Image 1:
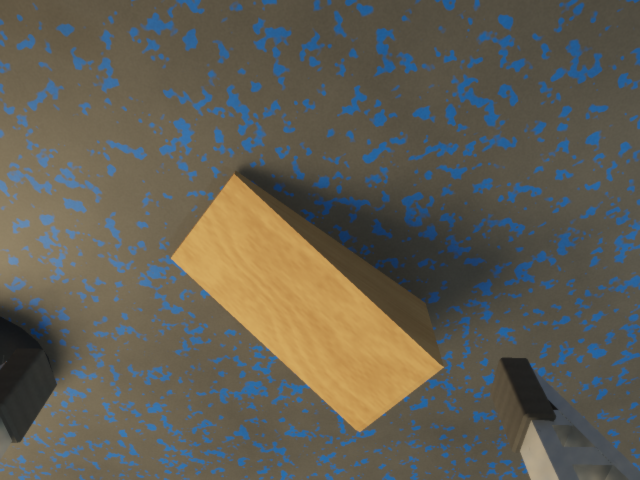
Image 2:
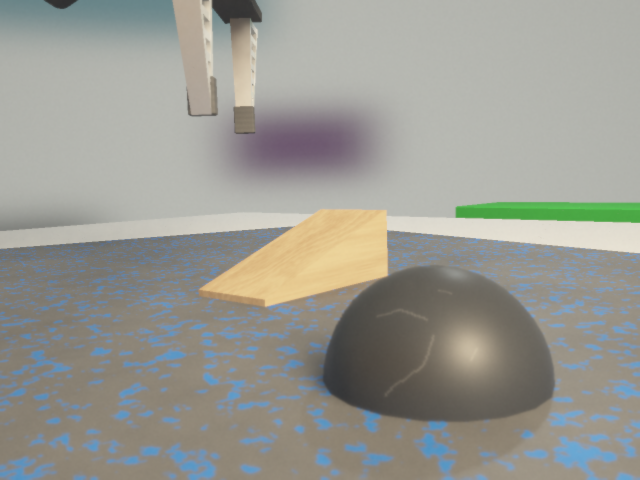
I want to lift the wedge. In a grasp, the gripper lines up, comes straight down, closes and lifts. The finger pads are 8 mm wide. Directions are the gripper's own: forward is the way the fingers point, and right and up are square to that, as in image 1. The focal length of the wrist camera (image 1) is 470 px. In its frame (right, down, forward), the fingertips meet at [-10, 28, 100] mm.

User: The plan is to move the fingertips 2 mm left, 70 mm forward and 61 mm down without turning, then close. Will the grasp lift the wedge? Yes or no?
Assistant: No
